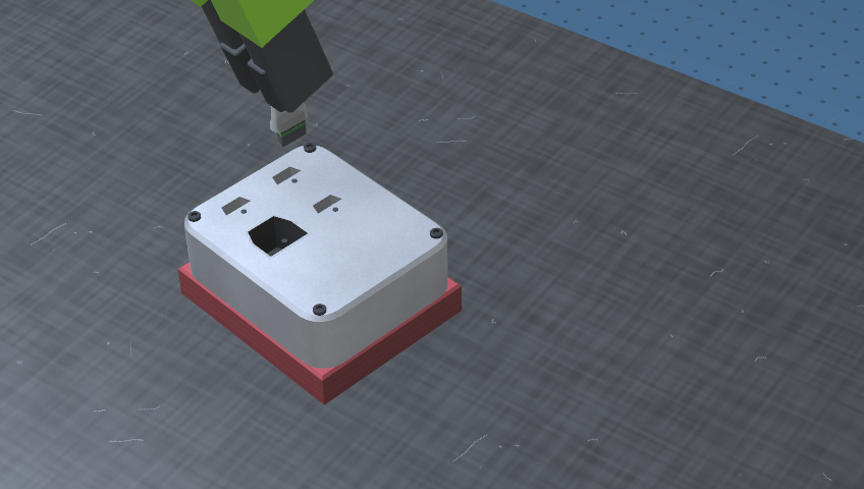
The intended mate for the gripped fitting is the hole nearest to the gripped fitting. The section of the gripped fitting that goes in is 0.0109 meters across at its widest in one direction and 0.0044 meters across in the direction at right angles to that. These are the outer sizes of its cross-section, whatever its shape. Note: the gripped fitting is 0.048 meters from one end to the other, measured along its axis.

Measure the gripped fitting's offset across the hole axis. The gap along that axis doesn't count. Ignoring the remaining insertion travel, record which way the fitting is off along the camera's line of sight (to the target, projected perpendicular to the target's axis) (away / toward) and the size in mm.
Toward, 1 mm
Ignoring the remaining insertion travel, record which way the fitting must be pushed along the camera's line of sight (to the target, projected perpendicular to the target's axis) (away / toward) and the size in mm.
Away, 1 mm
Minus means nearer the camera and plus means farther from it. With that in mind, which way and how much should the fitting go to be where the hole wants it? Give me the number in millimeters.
+1 mm
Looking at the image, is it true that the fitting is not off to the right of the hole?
No
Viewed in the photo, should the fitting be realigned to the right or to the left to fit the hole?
Left
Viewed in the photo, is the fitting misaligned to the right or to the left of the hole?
Right
